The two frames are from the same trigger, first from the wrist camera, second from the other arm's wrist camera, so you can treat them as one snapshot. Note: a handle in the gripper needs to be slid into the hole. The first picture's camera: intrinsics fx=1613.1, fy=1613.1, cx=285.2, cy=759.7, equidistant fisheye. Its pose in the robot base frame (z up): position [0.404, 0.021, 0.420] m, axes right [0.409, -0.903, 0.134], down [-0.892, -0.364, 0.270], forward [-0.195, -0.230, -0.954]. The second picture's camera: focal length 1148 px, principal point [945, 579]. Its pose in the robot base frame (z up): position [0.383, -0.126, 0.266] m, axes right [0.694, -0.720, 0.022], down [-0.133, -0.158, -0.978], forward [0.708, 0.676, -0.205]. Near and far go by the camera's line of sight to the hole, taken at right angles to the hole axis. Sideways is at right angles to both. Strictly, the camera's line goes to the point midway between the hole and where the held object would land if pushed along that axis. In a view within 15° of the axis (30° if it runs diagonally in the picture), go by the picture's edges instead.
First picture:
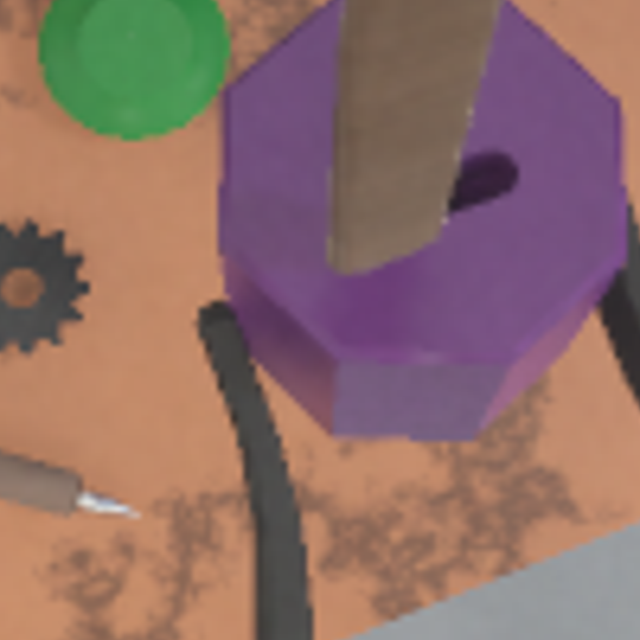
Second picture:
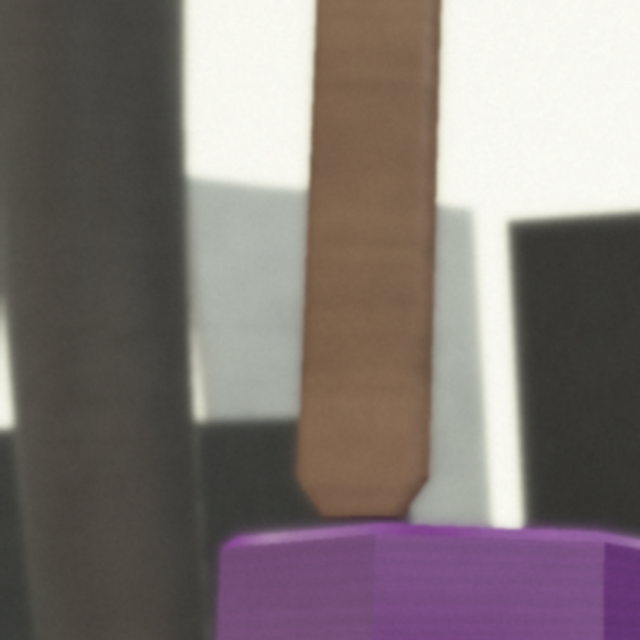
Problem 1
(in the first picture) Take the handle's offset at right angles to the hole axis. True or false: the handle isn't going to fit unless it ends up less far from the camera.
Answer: False
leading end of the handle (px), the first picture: [382, 253]
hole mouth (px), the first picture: [455, 186]
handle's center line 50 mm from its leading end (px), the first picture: [413, 60]
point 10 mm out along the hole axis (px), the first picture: [464, 153]
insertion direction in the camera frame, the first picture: [0.01, 0.00, 1.00]
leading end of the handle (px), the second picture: [362, 517]
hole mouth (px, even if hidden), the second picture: [494, 550]
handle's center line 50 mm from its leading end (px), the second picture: [378, 39]
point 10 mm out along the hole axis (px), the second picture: [495, 455]
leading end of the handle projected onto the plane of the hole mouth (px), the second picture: [361, 545]
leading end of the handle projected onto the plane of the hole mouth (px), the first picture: [381, 260]
